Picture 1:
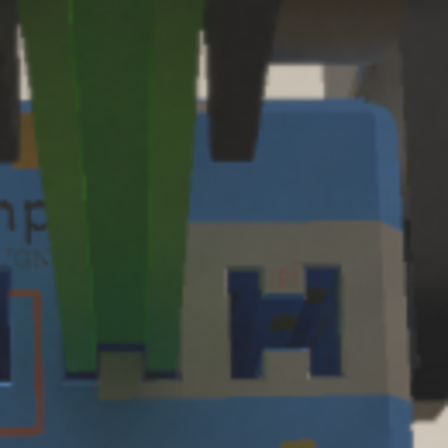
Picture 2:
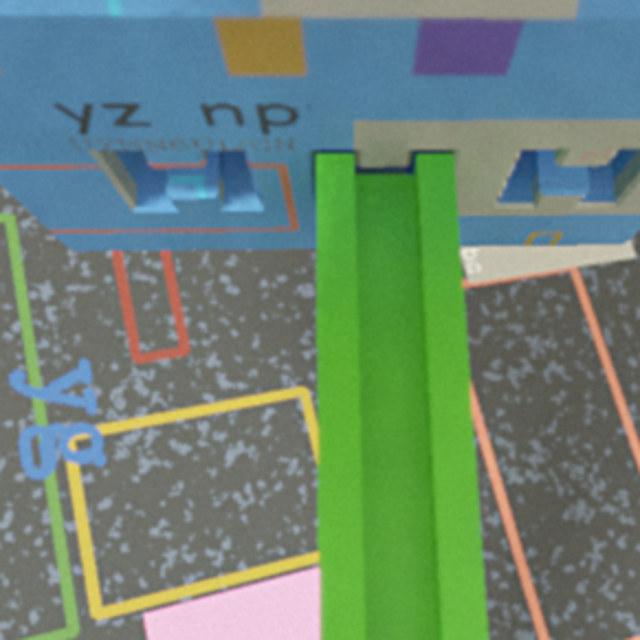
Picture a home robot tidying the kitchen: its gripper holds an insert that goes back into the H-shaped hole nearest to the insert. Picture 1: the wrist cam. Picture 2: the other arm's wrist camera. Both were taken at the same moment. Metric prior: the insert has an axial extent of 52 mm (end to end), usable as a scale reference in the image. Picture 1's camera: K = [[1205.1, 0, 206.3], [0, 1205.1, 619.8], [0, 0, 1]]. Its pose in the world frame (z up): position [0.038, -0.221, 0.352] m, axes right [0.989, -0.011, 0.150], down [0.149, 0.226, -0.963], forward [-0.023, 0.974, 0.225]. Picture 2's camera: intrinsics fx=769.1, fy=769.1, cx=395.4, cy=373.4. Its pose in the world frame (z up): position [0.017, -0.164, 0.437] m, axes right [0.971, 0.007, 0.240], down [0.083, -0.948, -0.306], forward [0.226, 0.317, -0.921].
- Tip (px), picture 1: (120, 319)
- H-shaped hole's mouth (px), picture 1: (120, 324)
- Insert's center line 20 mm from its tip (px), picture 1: (115, 165)
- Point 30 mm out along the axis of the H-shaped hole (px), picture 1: (114, 131)
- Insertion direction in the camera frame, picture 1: [-0.06, 0.09, 0.99]
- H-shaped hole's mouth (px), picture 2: (382, 182)
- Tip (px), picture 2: (383, 191)
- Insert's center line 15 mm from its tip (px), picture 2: (391, 411)
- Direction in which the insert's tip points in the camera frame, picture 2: [-0.04, -0.95, 0.31]
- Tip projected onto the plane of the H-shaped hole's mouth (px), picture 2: (382, 181)
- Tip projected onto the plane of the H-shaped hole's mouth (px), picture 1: (120, 322)

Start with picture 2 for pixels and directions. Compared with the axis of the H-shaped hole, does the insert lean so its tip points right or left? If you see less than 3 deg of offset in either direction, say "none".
none

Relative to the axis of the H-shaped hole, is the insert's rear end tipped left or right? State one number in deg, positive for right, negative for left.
0

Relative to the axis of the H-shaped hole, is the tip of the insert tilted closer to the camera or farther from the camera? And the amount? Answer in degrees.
8 deg farther
